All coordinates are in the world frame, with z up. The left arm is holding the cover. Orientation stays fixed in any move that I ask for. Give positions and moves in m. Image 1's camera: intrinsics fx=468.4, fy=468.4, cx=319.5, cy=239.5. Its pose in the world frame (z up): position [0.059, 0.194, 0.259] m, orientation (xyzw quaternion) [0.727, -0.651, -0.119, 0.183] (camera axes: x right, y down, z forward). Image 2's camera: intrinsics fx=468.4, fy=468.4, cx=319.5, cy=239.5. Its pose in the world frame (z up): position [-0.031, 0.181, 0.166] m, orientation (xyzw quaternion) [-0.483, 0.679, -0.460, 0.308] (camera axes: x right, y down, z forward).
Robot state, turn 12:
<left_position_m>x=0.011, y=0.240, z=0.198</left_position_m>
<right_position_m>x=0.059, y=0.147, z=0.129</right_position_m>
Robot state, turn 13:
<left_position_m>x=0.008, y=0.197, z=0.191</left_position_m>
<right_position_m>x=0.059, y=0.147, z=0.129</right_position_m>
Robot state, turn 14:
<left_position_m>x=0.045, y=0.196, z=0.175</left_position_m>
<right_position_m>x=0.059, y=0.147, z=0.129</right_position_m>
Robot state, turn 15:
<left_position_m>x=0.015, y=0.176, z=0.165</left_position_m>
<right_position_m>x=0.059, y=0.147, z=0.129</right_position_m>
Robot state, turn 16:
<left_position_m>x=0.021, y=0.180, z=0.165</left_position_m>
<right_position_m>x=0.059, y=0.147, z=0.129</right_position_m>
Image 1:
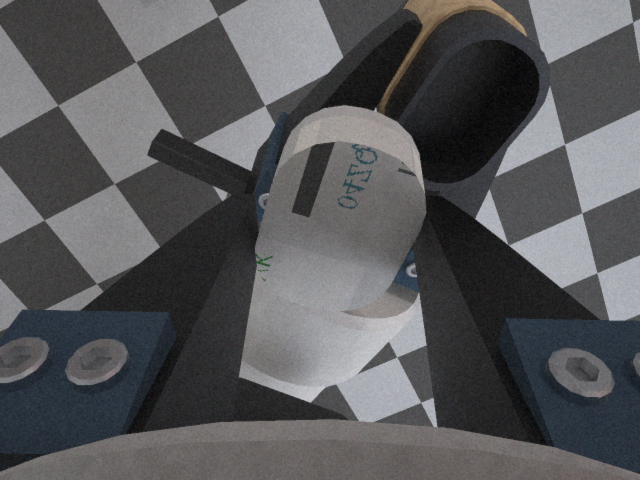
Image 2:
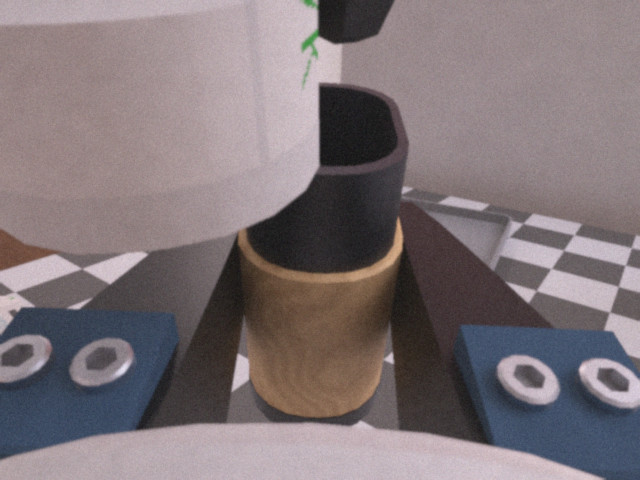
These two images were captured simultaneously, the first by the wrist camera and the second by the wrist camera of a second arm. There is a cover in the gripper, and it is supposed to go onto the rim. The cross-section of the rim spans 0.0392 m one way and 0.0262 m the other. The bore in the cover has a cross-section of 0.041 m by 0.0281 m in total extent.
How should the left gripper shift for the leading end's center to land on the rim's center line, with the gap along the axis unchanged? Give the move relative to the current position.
x=0.018, y=-0.026, z=0.006
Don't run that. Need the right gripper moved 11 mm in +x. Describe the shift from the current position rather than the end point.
x=0.011, y=0.000, z=0.000
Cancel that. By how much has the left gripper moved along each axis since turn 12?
x=0.010, y=-0.060, z=-0.033
